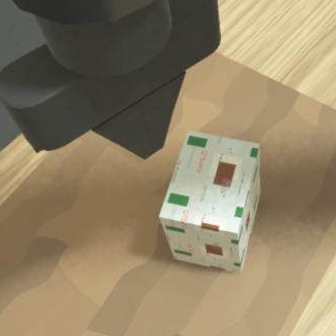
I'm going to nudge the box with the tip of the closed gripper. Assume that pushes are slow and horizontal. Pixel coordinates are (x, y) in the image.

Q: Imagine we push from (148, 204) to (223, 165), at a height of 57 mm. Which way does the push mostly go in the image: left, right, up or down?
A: right

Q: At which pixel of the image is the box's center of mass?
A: (215, 204)

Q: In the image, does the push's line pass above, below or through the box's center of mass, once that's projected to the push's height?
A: Above it

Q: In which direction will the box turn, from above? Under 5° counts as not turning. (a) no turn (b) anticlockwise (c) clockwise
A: c
